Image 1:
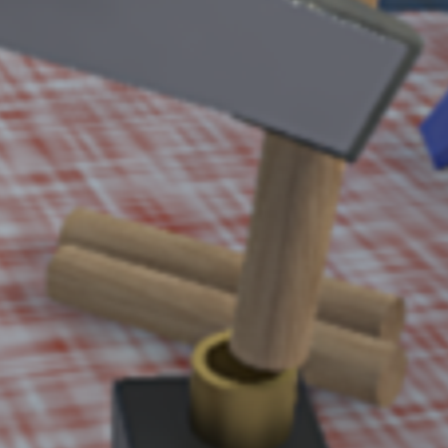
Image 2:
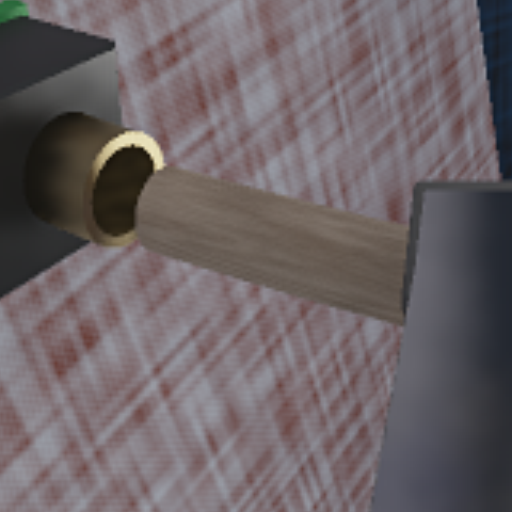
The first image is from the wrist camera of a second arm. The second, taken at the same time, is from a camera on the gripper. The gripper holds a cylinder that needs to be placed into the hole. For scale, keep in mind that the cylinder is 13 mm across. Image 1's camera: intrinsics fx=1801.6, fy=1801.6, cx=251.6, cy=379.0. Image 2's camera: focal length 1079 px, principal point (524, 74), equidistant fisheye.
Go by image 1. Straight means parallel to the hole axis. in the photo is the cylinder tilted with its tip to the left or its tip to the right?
left
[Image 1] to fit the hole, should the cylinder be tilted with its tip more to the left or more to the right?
right
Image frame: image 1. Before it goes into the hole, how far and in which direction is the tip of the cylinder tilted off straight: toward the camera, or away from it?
2° toward the camera
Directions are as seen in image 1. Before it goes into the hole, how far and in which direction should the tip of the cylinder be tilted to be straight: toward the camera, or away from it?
2° away from the camera
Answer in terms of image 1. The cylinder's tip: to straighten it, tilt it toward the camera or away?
Away, by 2°.
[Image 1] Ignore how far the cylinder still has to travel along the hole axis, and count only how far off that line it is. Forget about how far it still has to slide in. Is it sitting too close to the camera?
Yes
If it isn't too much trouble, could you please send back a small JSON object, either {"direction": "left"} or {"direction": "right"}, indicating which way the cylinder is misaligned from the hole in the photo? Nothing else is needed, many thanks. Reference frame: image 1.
{"direction": "right"}
